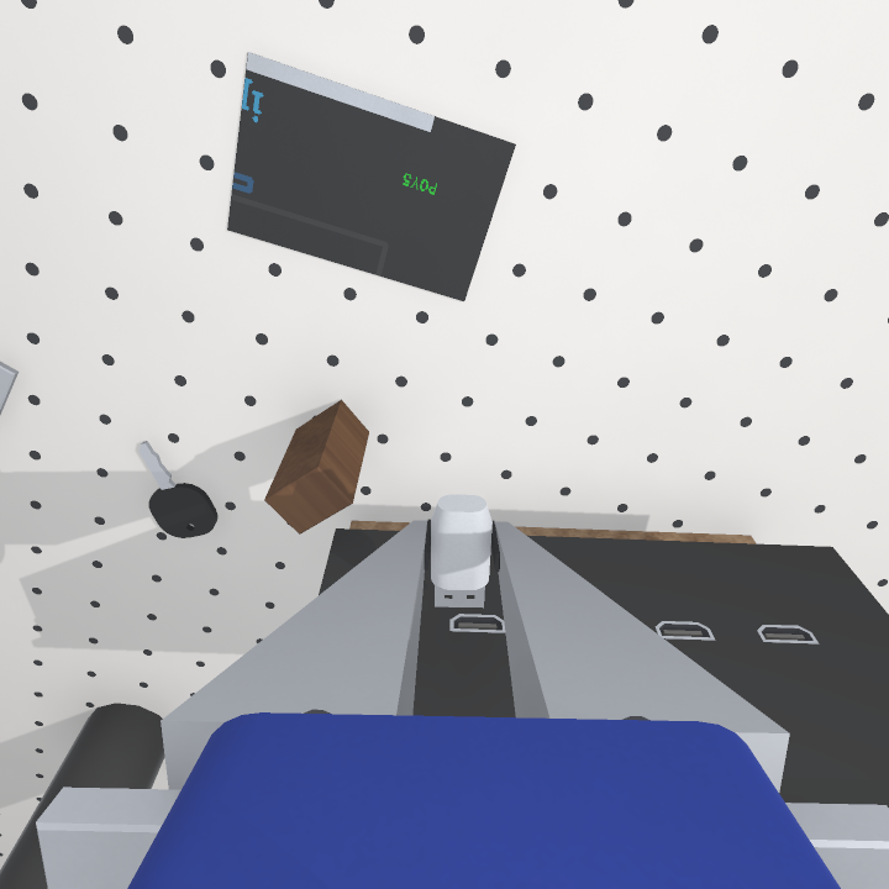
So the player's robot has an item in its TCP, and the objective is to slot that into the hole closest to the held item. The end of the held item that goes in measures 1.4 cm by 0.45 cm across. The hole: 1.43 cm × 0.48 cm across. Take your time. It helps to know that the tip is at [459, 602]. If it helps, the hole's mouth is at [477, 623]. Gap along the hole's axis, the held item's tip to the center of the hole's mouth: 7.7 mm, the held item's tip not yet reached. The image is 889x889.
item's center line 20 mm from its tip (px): [460, 548]
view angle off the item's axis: 45°
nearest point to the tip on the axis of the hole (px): [479, 604]
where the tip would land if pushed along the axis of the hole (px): [457, 621]
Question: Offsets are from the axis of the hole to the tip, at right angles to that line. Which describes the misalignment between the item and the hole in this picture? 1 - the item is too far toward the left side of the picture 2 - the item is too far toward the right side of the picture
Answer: 1
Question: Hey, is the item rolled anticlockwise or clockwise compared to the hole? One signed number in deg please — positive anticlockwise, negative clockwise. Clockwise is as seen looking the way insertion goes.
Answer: 0
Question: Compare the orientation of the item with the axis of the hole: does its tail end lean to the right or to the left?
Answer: left
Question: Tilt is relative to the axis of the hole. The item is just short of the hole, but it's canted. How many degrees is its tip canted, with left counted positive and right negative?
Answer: -2°
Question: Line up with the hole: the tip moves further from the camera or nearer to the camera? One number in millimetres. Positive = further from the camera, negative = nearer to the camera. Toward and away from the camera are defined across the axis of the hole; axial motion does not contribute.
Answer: 0
